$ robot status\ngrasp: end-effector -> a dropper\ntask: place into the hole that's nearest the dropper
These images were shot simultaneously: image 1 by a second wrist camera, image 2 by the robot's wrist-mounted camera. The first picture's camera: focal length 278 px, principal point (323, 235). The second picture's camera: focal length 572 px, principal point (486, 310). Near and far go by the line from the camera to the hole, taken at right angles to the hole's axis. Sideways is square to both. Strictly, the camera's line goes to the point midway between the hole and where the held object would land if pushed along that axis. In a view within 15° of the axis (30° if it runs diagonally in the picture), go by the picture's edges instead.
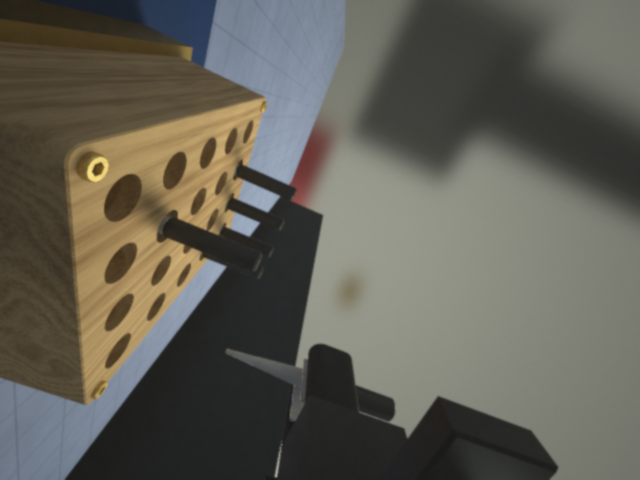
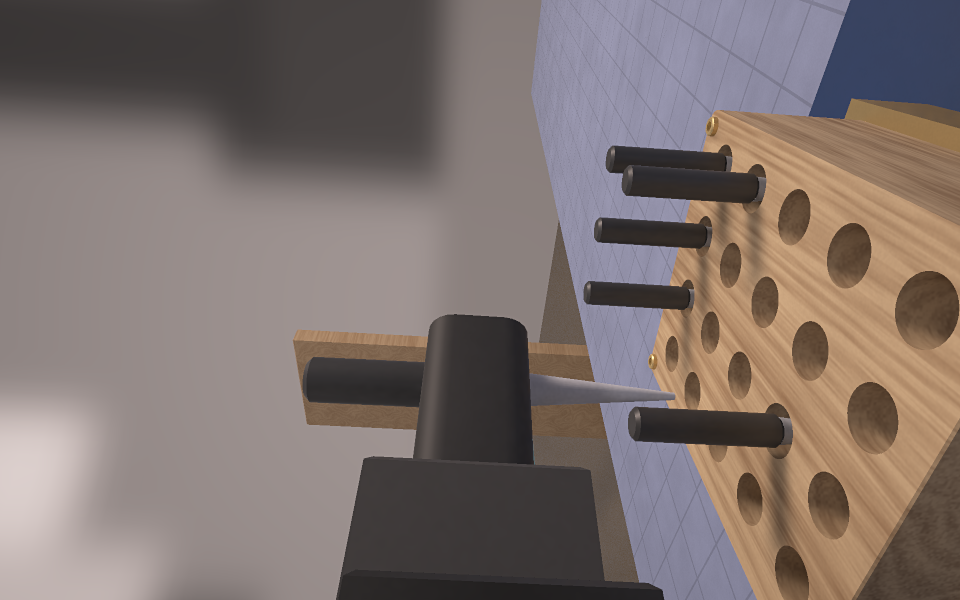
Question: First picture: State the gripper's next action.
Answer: It's lined up and straight, so guide it straight in.

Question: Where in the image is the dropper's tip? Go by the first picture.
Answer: (226, 350)

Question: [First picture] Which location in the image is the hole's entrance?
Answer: (120, 311)

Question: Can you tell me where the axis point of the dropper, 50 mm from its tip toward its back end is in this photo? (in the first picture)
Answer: (340, 392)

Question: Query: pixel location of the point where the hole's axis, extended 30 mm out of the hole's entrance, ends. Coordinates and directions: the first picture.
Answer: (197, 340)

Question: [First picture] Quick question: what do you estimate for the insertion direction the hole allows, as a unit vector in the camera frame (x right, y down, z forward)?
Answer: [-0.91, -0.39, -0.11]

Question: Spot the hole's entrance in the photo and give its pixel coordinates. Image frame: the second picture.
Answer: (871, 417)

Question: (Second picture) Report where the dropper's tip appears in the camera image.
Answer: (674, 396)

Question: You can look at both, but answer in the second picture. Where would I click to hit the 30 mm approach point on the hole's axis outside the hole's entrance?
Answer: (728, 410)

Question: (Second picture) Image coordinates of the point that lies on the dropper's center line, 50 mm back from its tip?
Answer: (427, 384)

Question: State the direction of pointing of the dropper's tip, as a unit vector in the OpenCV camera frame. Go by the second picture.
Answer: [1.00, 0.05, 0.04]

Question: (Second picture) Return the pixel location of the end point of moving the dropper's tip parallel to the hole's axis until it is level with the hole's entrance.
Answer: (871, 406)

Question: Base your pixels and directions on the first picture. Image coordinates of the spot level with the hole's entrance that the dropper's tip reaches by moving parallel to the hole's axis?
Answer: (122, 313)

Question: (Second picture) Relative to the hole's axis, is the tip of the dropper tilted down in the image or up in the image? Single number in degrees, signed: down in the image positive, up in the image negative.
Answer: 0

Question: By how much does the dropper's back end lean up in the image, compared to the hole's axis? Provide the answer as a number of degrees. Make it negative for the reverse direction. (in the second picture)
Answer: 0
